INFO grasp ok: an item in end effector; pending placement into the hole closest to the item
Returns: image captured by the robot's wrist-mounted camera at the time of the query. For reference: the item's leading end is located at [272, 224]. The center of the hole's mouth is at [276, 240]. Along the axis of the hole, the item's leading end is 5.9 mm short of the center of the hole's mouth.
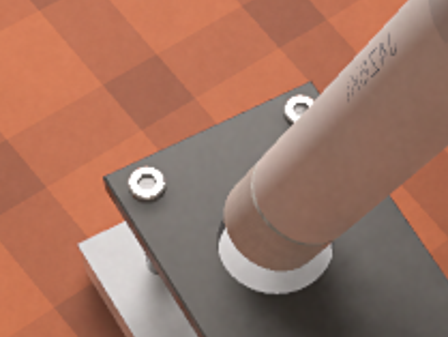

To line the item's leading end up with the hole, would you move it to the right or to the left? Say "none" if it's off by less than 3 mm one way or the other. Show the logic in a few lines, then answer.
Bottom at [272, 224], hole at [276, 240]
Gap along the axis ≈ 5.9 mm
Pushed straight in, it lands at [271, 238]
Its miss has a component of 5.0 px to the left
Scale that way ≈ 5.85 px/mm
Offset = 5.0 / 5.85 = 0.9 mm
Final answer: none
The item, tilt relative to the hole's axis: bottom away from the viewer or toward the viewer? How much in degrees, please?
0°
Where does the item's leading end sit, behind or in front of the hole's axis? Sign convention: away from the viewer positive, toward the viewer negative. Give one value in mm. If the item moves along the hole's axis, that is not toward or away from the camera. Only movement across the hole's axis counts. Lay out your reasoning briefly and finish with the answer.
Bottom at [272, 224], hole at [276, 240]
Gap along the axis ≈ 5.9 mm
Pushed straight in, it lands at [271, 238]
Its miss has a component of 1.8 px away from the viewer
Scale that way ≈ 5.22 px/mm
Offset = 1.8 / 5.22 = 0.3 mm
Final answer: 0.3
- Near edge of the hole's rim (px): [273, 293]
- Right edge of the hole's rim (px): [334, 243]
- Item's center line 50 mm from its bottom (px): [411, 93]
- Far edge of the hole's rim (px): [279, 189]
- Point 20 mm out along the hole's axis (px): [279, 190]
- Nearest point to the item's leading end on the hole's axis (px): [277, 226]
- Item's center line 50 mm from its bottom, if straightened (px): [280, 70]
